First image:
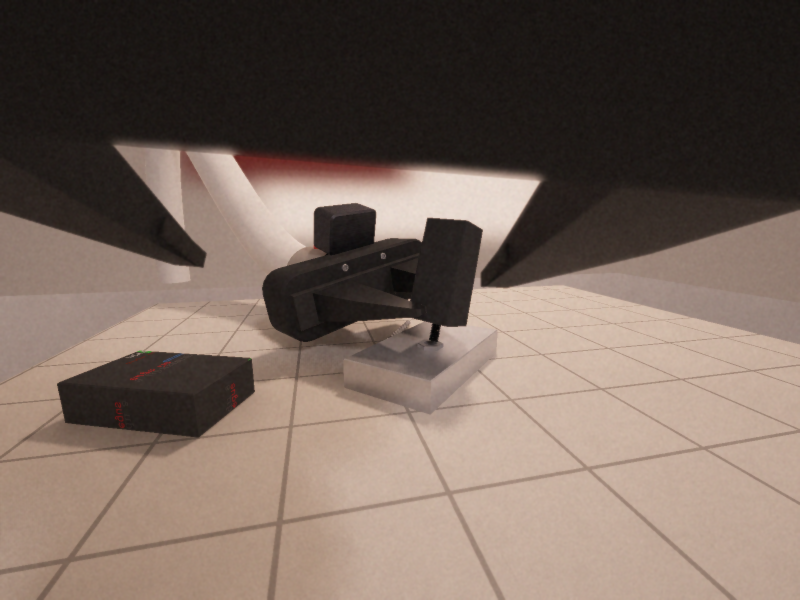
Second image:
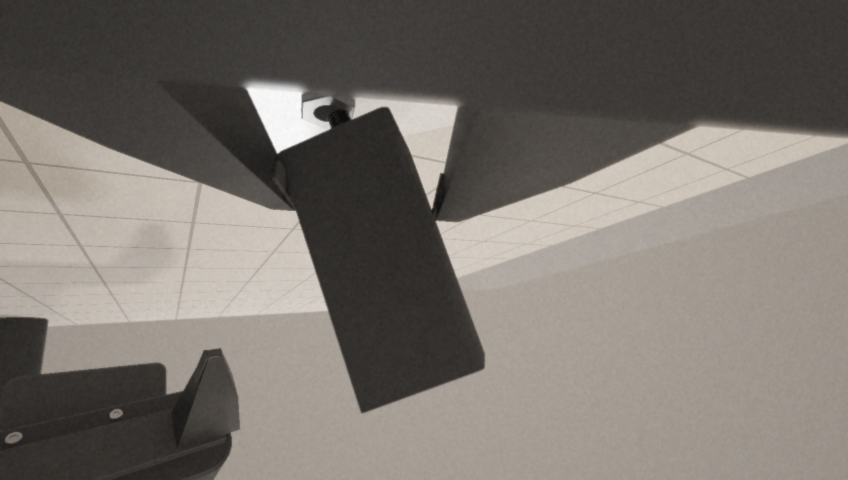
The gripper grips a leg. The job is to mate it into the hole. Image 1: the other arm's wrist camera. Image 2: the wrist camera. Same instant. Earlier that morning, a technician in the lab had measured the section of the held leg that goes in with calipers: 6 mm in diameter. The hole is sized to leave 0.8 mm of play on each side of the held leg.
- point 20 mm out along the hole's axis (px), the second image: (332, 183)
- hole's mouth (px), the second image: (328, 113)
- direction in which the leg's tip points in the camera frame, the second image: [-0.34, -0.91, 0.22]
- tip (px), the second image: (338, 115)
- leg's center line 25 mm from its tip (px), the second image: (367, 200)
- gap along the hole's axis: 0.8 mm
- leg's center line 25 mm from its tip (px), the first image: (441, 299)
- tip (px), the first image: (433, 340)
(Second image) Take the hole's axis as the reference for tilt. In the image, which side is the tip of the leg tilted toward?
Left
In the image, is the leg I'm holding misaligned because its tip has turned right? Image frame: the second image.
No
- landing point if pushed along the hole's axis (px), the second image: (338, 113)
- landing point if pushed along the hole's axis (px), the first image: (433, 341)
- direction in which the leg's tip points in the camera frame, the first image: [-0.18, 0.98, 0.06]
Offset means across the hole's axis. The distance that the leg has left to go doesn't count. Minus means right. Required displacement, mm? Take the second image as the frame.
2.6 mm
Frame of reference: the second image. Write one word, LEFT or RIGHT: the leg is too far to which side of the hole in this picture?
RIGHT
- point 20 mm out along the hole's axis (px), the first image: (430, 309)
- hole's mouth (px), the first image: (430, 342)
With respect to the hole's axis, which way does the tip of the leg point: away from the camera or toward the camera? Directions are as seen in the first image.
toward
